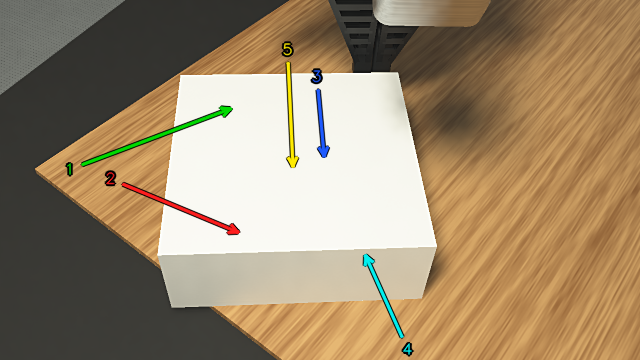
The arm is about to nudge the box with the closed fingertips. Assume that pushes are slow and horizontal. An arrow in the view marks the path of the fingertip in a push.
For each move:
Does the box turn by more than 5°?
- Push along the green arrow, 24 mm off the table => Yes
